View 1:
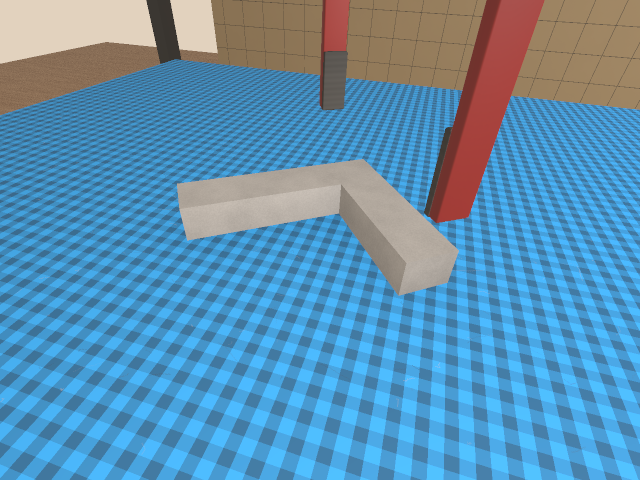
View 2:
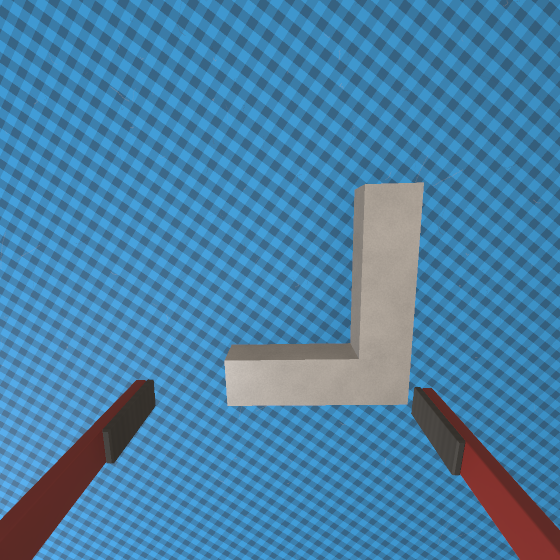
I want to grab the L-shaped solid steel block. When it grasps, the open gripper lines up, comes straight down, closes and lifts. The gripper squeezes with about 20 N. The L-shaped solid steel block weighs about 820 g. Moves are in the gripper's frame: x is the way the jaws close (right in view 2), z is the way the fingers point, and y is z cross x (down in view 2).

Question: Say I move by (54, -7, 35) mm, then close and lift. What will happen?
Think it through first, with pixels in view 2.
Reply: Open fingertips: (290, 341) and (489, 346)
Their height above the table: 25 mm
Way in: clear.
Between the pads: nothing. They close 4 mm short of it.
Answer: The fingers miss it, and close on air.

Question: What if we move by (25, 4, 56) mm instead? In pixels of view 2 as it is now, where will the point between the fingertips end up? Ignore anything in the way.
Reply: (326, 345)

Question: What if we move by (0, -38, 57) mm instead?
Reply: (285, 276)

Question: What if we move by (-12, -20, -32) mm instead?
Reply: (236, 402)

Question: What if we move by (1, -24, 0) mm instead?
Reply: (286, 337)
